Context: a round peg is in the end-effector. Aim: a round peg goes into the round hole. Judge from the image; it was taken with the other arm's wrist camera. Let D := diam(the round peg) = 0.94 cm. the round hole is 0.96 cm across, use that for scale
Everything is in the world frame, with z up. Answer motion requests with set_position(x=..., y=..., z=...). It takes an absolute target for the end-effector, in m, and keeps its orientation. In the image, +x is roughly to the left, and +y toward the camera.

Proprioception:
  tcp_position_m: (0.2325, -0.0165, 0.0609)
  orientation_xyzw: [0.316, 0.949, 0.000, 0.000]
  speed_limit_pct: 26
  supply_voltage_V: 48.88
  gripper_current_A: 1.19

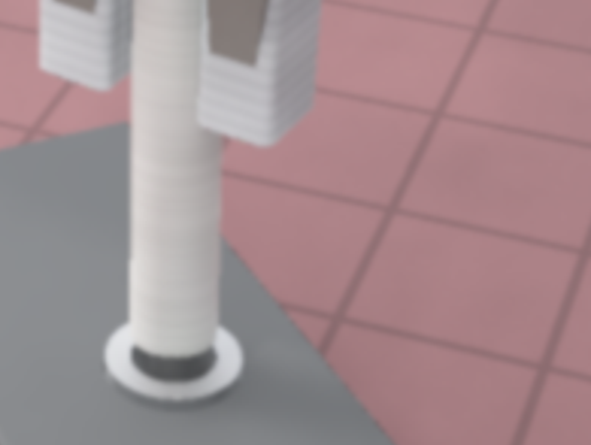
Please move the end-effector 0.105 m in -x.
set_position(x=0.1275, y=-0.0165, z=0.0609)
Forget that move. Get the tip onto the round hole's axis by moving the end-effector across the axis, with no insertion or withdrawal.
set_position(x=0.2324, y=-0.0164, z=0.0609)
